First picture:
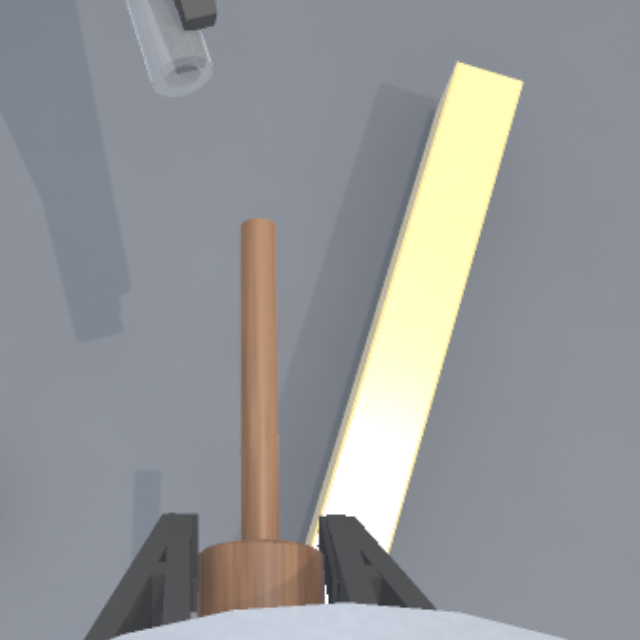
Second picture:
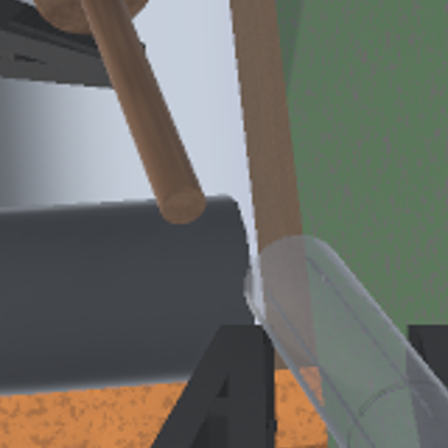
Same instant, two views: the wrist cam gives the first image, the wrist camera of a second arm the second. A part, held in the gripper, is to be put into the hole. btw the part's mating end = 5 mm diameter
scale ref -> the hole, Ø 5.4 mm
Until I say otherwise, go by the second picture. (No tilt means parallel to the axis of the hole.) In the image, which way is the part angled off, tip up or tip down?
Tip down
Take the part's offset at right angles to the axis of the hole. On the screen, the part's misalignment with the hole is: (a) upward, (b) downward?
(b) downward
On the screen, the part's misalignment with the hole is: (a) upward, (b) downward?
(b) downward
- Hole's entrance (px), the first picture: (182, 76)
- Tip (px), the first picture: (258, 227)
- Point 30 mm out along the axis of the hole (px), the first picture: (238, 252)
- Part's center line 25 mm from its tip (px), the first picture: (259, 394)
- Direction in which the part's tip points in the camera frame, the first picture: [0.01, -0.95, 0.31]
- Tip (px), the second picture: (183, 205)
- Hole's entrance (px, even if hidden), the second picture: (294, 282)
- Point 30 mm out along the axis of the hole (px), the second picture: (212, 170)
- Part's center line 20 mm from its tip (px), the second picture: (141, 100)
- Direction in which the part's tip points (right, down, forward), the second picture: [0.26, 0.60, -0.75]
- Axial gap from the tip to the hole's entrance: 29 mm
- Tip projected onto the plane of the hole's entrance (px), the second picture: (256, 317)
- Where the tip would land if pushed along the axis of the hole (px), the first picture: (203, 57)
